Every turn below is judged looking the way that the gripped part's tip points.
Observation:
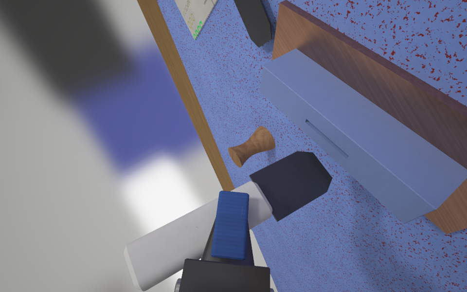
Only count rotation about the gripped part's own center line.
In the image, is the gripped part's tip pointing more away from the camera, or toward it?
Away
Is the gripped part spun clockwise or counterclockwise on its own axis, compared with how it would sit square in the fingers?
Clockwise
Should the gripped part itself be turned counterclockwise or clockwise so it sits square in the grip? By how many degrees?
Counterclockwise, 7 deg
